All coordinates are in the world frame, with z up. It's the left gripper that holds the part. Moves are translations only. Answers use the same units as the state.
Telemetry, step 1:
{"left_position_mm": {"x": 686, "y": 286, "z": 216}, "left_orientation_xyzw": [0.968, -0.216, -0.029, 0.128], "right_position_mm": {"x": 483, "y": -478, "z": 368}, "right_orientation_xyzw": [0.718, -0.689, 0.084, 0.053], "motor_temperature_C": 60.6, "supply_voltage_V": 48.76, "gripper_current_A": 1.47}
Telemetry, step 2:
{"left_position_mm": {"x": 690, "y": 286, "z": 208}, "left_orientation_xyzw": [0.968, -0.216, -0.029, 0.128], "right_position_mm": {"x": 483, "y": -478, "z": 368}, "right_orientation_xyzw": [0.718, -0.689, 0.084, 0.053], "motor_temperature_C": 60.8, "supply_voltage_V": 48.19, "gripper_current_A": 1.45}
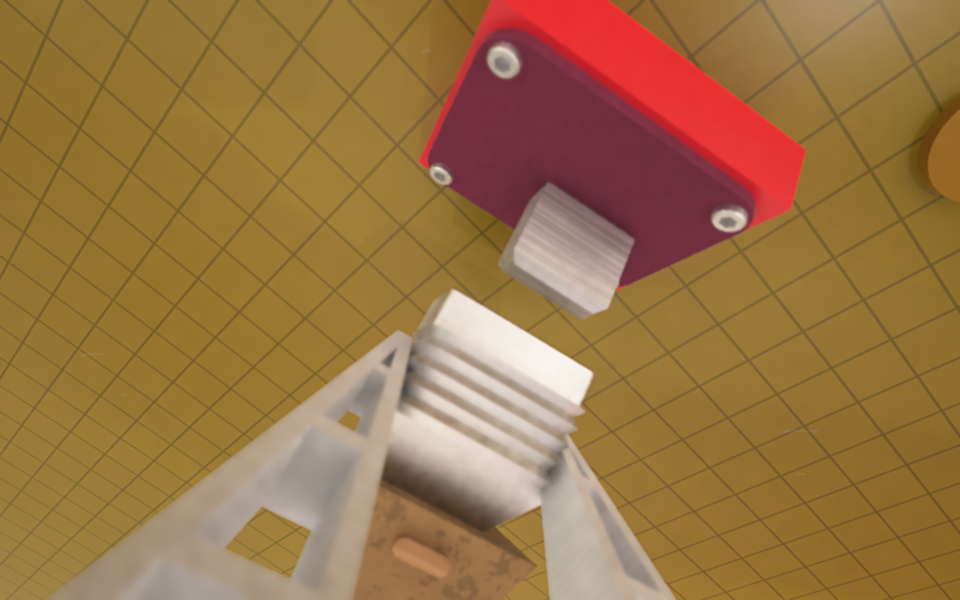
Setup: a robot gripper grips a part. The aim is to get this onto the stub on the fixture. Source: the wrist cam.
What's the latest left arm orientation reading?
[0.968, -0.216, -0.029, 0.128]
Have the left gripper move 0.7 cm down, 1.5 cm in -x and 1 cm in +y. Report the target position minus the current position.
{"x": -15, "y": 10, "z": -7}
